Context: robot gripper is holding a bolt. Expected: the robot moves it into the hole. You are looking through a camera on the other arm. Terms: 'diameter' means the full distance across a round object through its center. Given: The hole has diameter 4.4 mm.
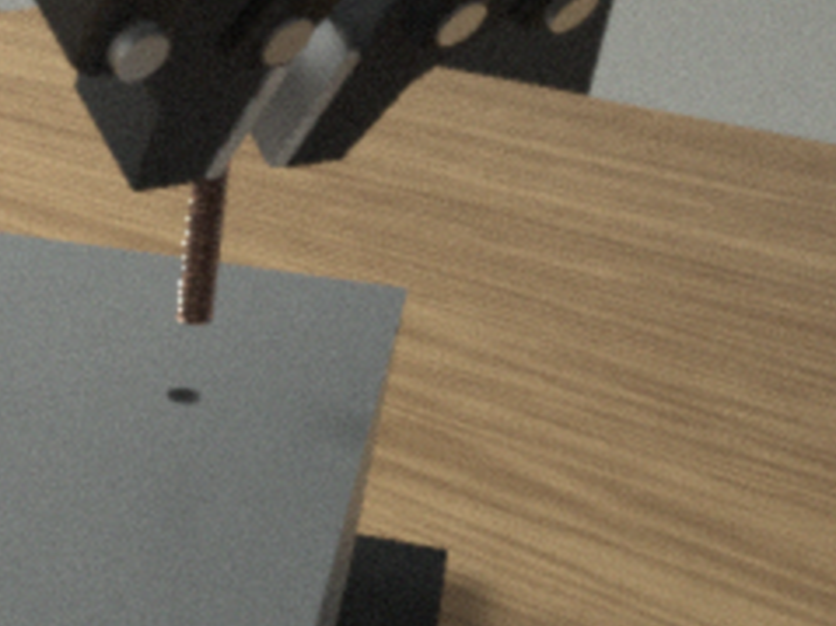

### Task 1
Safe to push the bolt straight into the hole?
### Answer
Yes. It's lined up and straight, so push it straight in.
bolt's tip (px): (194, 319)
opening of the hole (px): (185, 395)
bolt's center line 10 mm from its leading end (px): (204, 225)
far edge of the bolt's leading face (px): (195, 313)
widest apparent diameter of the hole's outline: 39 px
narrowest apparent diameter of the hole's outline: 15 px
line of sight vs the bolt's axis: 70.3°
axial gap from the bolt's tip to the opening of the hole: 8.7 mm
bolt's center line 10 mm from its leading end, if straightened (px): (205, 225)
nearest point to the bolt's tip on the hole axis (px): (194, 319)
